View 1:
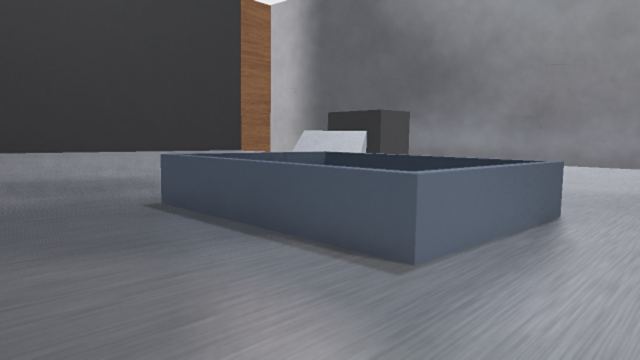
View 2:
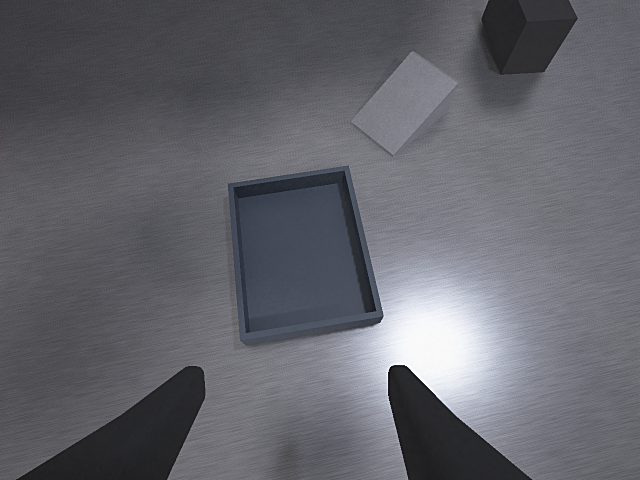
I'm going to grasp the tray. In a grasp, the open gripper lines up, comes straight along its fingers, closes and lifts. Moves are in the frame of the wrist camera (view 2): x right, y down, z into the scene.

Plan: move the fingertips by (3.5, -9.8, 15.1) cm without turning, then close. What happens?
The fingers miss it, and close on air.

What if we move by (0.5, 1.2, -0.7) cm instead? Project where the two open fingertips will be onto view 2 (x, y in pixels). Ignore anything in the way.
(213, 429) and (407, 428)

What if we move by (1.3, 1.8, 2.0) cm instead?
(253, 411) and (413, 410)

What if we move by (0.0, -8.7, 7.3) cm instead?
(246, 164) and (363, 163)

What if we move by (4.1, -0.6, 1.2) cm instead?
(326, 353) and (495, 352)

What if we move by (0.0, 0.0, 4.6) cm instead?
(235, 345) and (370, 344)

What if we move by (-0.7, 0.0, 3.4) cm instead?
(212, 353) and (357, 352)

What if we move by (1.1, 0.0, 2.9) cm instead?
(251, 356) and (401, 355)
